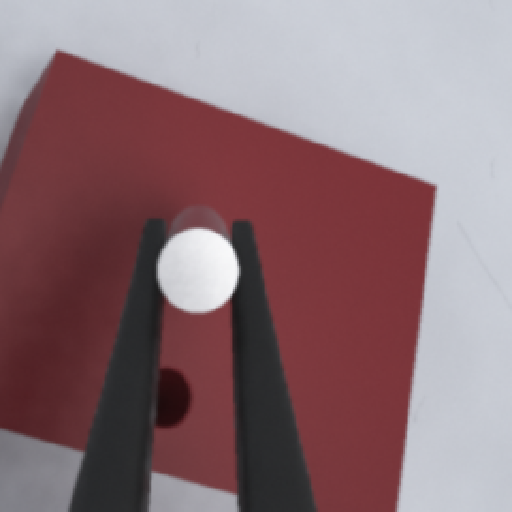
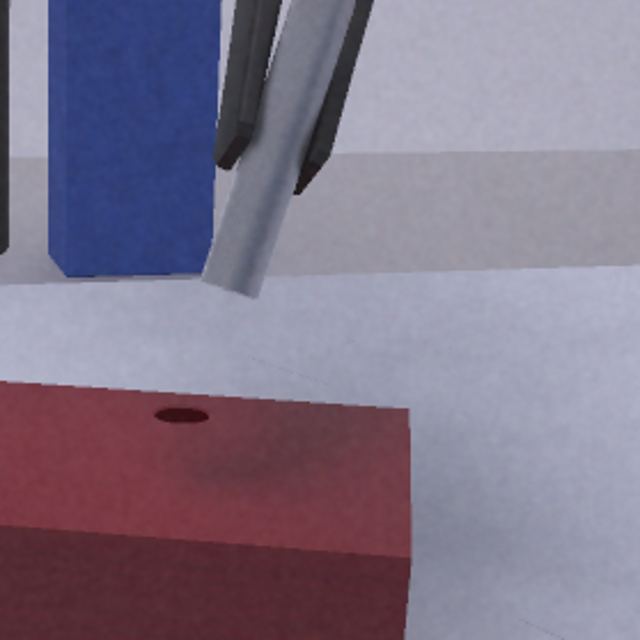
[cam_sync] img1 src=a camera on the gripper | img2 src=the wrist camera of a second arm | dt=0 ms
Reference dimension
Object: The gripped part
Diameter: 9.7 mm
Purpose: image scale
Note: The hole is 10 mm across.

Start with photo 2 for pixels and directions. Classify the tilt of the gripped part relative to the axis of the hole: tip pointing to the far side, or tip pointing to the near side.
Near side

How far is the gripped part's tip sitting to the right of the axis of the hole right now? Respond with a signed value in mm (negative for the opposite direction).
7.1

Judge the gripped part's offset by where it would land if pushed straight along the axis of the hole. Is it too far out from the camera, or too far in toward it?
Too far in toward the camera, 24.8 mm.

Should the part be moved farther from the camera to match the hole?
Yes

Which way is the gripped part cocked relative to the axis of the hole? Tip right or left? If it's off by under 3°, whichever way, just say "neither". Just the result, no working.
Left

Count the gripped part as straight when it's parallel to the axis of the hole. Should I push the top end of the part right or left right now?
Left

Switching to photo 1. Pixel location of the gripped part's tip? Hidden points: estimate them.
(198, 234)

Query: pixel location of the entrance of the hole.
(166, 397)

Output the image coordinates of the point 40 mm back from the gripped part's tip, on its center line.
(198, 262)

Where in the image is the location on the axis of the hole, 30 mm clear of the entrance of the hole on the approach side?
(220, 400)

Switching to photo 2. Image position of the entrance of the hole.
(181, 414)

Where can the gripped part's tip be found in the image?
(228, 290)

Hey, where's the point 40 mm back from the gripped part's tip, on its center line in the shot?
(309, 44)

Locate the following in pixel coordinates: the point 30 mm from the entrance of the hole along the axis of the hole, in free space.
(187, 249)

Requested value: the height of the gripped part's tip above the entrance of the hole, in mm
29.0 mm

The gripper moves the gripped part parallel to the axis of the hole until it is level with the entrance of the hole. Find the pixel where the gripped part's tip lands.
(221, 462)

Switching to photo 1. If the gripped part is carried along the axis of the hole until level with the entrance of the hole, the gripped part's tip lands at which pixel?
(151, 254)
